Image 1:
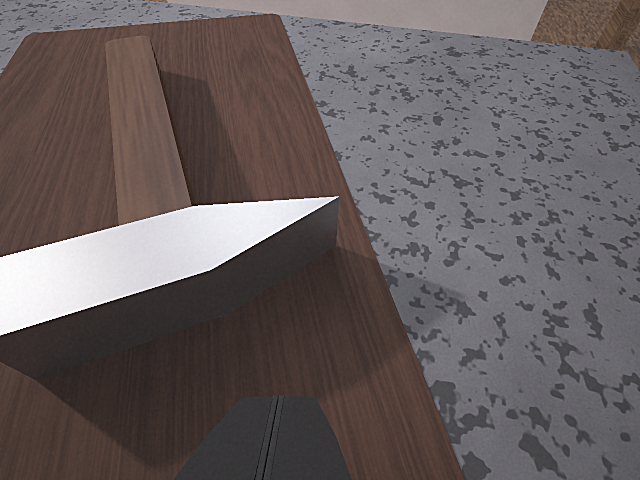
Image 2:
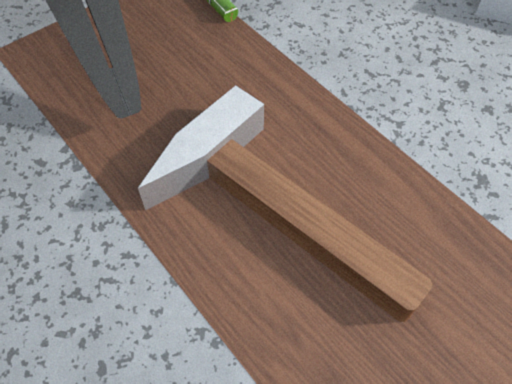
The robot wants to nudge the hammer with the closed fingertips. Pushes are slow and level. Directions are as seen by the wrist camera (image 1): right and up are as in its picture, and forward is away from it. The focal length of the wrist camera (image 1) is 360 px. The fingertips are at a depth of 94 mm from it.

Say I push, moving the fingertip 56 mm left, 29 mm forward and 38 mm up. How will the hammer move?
It slides, and turns clockwise by about 20° (seen from above).
